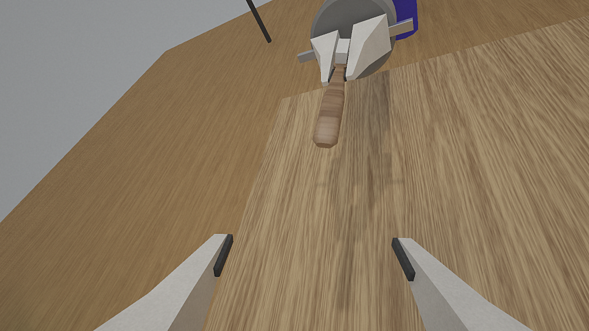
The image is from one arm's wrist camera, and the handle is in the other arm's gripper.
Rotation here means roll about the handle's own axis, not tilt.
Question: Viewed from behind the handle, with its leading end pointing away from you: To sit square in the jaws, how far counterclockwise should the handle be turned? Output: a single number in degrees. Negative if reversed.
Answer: -19.8
